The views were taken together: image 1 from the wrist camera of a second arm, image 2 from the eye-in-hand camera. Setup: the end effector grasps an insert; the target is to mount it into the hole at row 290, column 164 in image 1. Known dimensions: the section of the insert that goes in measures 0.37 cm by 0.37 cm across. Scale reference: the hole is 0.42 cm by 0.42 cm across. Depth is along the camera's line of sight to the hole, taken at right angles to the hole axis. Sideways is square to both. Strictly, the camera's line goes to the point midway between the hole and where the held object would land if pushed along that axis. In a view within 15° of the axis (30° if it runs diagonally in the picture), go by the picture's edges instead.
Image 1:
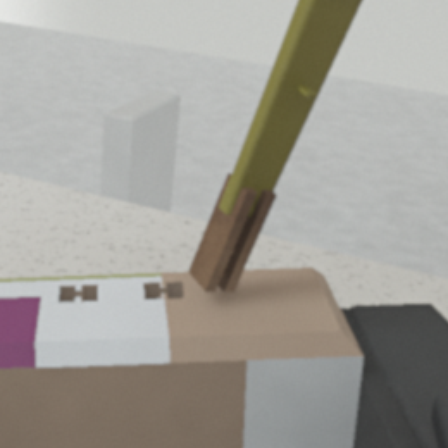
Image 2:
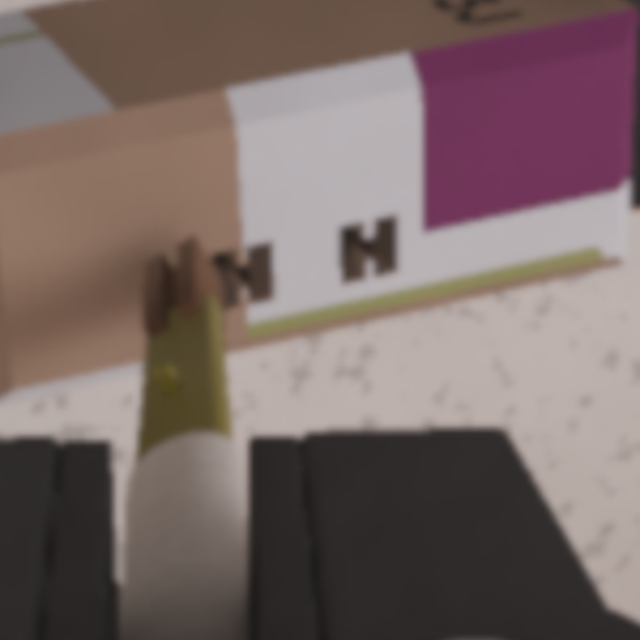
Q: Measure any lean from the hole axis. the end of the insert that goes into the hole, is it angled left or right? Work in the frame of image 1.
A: left
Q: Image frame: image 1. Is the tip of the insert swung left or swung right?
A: It's swung left.
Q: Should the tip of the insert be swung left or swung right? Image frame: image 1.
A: It should be swung right.
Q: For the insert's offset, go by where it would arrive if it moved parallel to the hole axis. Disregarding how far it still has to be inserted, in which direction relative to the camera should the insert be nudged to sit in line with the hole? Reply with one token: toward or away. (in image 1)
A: away
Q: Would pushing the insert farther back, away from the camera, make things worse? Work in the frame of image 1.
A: No
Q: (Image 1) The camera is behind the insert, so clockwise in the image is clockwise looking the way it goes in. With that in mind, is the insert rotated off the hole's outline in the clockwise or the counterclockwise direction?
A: It's rotated off in the counterclockwise direction.
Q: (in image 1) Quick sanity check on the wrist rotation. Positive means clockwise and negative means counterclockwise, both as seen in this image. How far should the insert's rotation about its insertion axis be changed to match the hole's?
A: 26°
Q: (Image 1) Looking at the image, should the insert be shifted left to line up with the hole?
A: Yes
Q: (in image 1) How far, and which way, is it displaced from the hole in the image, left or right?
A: 4.8 mm right
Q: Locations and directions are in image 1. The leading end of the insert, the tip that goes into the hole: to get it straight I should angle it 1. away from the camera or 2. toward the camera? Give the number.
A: 2
